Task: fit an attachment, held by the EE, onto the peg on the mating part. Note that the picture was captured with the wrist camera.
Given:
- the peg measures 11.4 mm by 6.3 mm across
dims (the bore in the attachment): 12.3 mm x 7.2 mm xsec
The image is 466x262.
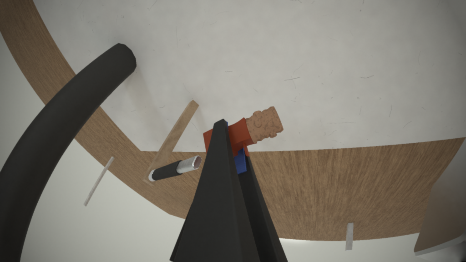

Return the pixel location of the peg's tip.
(197, 162)
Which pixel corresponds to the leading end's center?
(211, 148)
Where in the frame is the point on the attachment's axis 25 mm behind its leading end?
(240, 134)
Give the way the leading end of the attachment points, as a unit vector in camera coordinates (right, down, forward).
[-0.85, 0.40, 0.34]
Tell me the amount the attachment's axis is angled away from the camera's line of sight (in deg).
62
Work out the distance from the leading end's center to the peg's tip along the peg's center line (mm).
10.9
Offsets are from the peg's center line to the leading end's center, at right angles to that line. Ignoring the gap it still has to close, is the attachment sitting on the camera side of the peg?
No
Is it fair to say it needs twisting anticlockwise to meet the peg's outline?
No
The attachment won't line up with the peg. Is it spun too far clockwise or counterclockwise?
It's spun 28° too far counterclockwise.
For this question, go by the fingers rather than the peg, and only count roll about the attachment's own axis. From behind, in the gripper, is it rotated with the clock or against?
against
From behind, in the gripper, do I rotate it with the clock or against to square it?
with
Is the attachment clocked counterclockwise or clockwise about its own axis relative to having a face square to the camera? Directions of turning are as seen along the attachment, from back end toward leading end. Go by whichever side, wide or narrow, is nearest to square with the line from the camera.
Clockwise
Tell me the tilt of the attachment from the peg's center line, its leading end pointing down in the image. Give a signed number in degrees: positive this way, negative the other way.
+3
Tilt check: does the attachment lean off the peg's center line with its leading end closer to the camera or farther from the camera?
Closer
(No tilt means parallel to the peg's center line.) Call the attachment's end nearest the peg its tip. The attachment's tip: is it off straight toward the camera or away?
Toward, by 21°.
